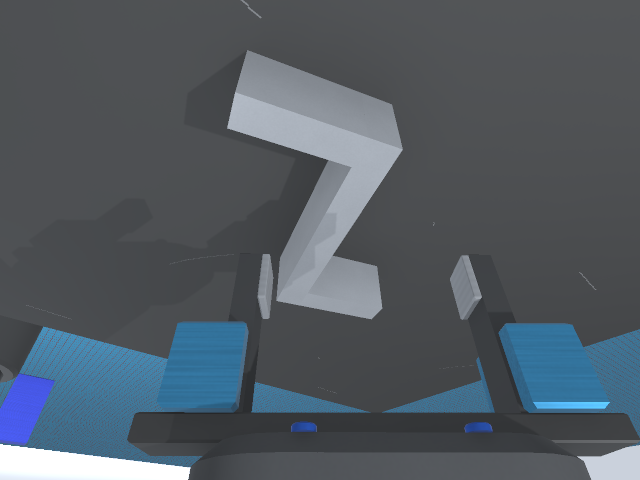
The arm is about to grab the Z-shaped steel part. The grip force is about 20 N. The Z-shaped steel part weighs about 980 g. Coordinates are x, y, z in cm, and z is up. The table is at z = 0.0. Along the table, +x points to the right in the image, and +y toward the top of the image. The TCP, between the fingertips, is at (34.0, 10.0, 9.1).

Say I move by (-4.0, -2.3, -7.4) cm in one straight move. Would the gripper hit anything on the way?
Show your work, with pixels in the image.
Path of the gripper's tip: (363, 266) to (264, 171)
Height above the table: 9.1 cm to 1.6 cm
After 6.7 cm, a finger hits the Z-shaped steel part at (346, 178).
Answer: Yes.

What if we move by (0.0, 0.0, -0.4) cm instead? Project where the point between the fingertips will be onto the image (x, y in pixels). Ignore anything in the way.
(362, 256)

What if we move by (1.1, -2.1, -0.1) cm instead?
(387, 297)

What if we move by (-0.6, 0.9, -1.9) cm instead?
(343, 202)

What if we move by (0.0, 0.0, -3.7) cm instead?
(355, 186)

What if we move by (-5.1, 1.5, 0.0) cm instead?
(185, 235)

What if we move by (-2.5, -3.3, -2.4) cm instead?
(291, 265)

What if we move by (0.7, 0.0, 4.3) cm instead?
(408, 412)

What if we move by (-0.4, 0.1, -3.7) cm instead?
(345, 185)
